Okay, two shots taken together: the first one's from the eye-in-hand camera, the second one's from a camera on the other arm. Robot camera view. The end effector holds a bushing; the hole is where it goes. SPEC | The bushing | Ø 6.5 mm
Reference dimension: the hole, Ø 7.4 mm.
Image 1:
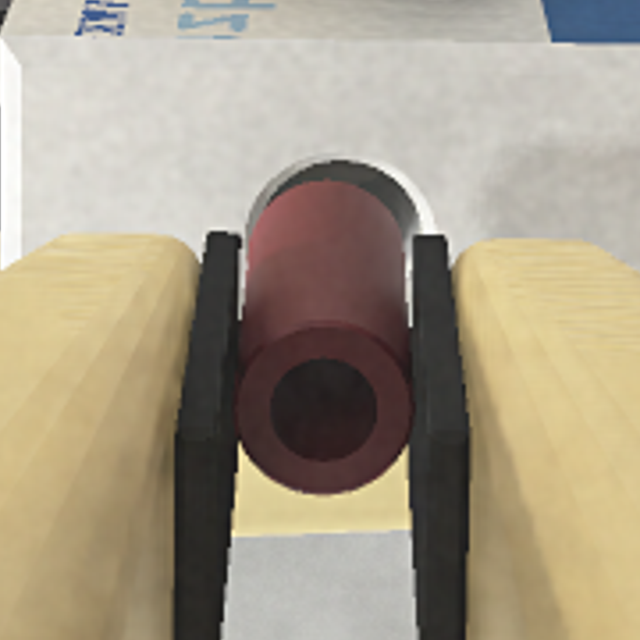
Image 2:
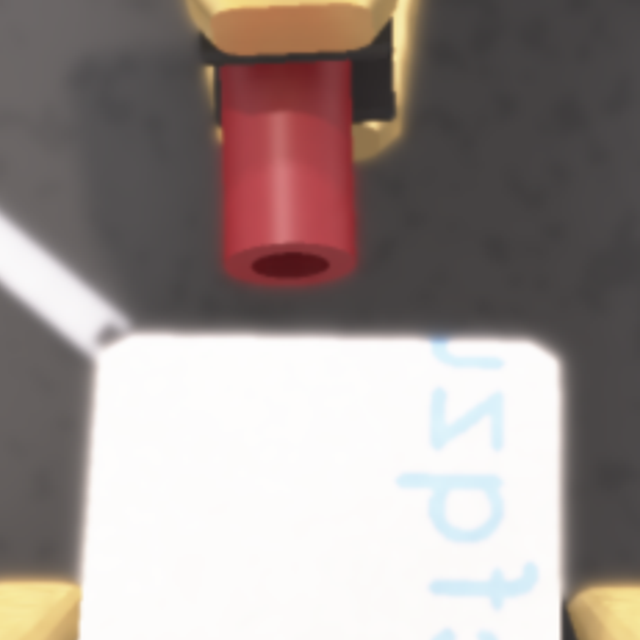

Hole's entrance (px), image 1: (340, 243)
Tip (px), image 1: (326, 256)
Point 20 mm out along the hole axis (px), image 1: (341, 439)
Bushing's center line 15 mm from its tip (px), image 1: (324, 385)
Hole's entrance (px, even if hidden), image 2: (337, 429)
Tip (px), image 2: (290, 265)
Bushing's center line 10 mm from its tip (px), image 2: (285, 77)
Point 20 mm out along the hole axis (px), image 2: (349, 47)
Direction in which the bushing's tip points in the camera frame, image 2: [0.03, 0.93, -0.36]
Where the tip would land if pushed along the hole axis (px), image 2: (283, 424)
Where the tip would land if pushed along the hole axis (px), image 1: (326, 189)

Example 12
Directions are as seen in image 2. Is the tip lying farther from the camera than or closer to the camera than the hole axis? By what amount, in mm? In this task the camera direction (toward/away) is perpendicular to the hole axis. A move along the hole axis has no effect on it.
Closer, 0.5 mm

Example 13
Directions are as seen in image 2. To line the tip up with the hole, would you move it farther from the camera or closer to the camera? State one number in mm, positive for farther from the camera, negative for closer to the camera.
0.5

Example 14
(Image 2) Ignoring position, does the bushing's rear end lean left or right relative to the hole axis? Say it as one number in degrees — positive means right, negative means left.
-4

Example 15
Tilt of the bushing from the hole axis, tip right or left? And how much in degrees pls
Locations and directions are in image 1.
0°

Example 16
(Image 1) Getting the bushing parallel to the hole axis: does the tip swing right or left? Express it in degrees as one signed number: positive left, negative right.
0
